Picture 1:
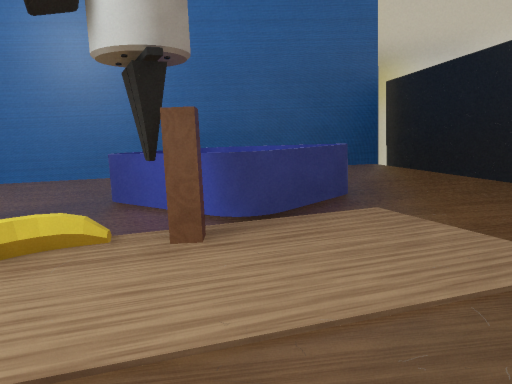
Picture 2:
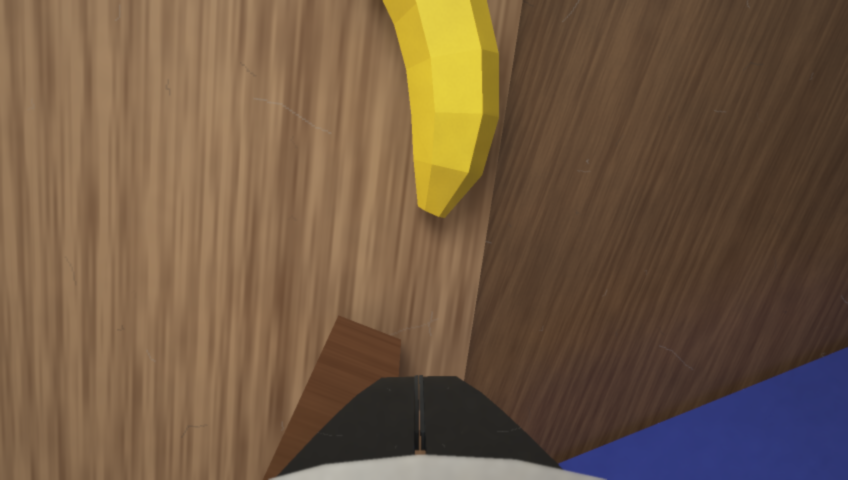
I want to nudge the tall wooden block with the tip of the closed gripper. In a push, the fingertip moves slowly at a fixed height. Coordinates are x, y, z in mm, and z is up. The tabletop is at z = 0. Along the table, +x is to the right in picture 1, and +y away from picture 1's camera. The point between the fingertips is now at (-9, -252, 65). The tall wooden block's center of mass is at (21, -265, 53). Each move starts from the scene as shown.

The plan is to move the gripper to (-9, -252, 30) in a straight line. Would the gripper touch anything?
Yes.

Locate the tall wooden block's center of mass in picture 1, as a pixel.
(184, 175)

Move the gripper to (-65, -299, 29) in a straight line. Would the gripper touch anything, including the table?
No.

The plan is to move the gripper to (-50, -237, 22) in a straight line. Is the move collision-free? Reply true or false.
true
